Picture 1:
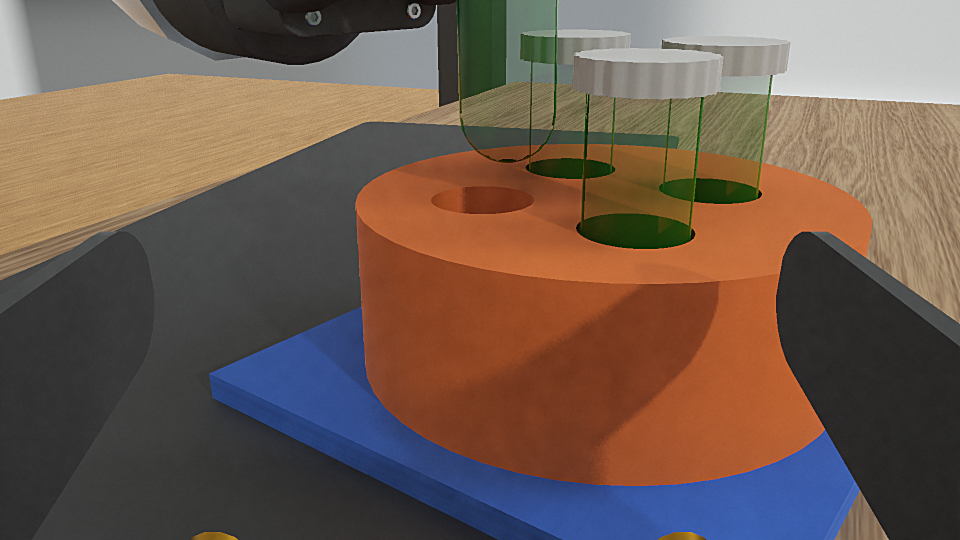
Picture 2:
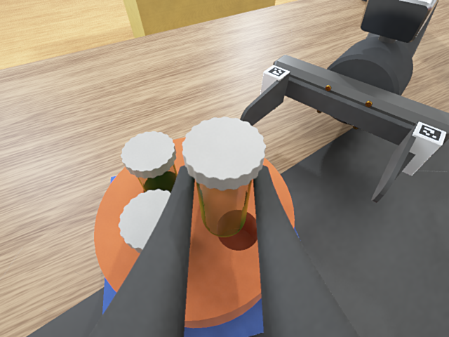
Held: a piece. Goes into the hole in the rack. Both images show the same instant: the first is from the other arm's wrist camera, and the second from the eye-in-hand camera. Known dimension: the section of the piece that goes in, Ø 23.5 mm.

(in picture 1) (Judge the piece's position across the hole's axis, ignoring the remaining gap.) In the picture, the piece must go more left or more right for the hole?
More left
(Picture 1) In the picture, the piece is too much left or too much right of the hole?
Too much right
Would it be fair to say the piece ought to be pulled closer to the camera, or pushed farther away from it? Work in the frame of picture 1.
pulled
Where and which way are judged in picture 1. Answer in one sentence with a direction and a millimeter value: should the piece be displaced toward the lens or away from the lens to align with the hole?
It should be displaced 5 mm toward the lens.
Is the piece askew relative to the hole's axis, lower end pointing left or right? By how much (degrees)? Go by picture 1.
Right, 0.7 degrees
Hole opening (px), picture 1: (482,199)
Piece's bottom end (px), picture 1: (507,161)
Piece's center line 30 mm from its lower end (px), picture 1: (507,35)
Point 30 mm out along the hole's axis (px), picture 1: (482,74)
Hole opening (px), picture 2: (237,229)
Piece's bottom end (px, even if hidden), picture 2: (223,223)
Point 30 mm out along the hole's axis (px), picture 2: (239,204)
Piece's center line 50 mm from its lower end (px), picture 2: (223,171)
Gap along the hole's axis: 8 mm
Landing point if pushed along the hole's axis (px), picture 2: (224,229)
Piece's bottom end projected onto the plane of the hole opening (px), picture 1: (507,193)
